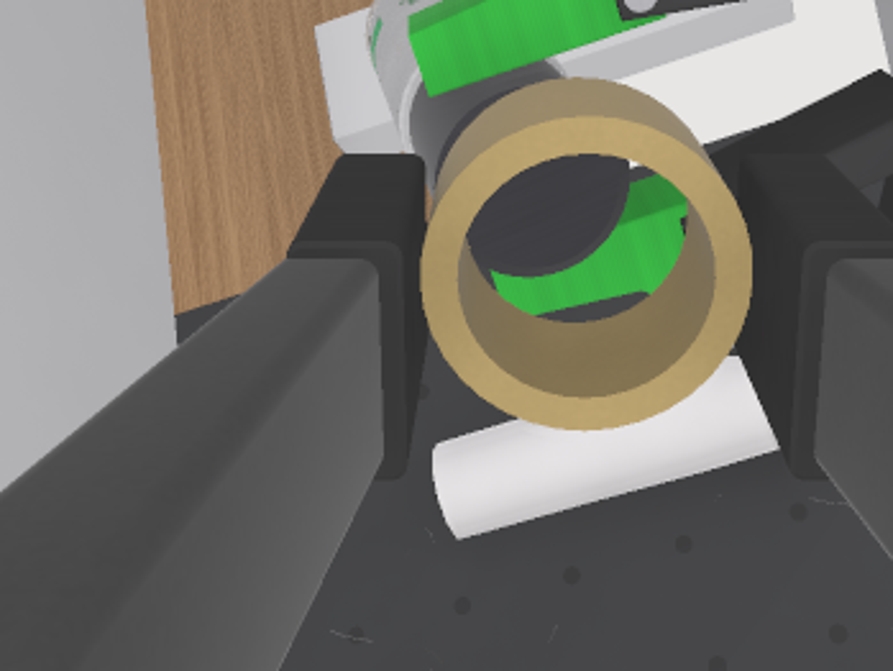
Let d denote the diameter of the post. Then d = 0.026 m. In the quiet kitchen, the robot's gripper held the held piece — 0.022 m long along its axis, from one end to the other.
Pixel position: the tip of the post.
[536, 187]
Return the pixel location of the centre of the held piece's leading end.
[575, 218]
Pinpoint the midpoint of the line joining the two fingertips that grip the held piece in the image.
[580, 250]
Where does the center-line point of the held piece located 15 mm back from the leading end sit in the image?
[582, 258]
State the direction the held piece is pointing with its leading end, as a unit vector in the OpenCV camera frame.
[0.00, -0.27, 0.96]
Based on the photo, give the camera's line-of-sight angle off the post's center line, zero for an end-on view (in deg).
19
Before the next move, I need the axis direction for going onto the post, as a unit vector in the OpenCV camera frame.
[-0.17, -0.28, 0.95]
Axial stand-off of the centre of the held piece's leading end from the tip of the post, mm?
13.5 mm
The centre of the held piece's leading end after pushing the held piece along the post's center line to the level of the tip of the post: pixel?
[553, 188]
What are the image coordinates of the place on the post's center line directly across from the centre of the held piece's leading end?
[557, 217]
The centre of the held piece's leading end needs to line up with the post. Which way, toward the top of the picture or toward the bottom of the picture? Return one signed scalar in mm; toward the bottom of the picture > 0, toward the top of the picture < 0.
-0.2
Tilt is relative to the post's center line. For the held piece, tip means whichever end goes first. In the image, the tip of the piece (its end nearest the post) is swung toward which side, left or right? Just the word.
right
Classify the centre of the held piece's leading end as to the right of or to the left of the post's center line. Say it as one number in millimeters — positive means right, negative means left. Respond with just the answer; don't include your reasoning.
2.3
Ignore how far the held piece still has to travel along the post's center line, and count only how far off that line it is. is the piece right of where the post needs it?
yes
